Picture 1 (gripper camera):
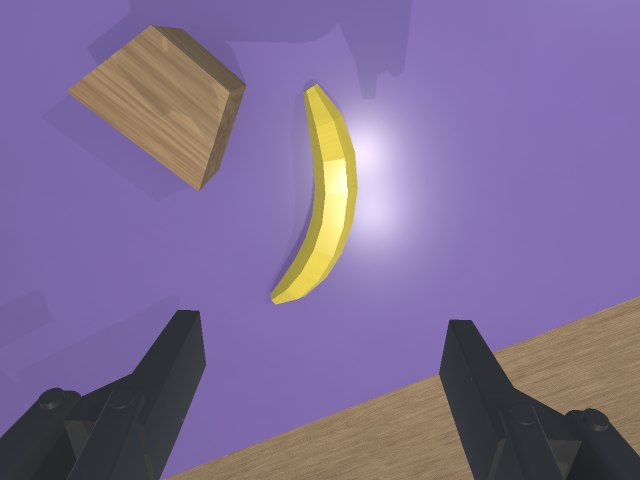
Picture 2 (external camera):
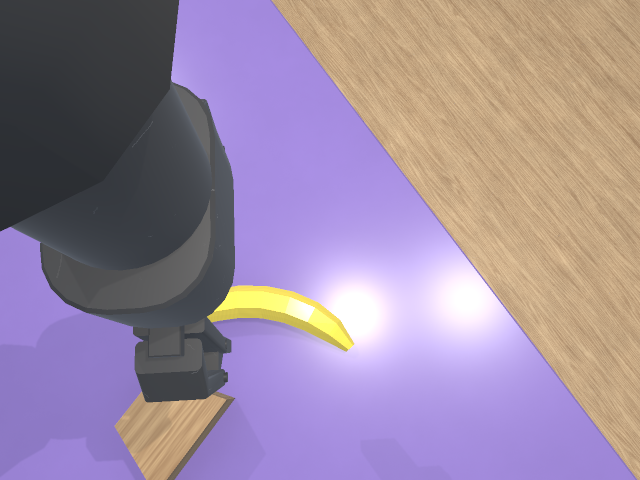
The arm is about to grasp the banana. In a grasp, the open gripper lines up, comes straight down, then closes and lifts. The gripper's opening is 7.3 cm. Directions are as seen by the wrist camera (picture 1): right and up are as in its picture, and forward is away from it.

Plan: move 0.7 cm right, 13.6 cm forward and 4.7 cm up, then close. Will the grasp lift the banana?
Yes.

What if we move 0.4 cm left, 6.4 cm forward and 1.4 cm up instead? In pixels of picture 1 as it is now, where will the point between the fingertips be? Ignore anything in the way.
[314, 276]

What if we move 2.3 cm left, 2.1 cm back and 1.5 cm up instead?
[231, 306]
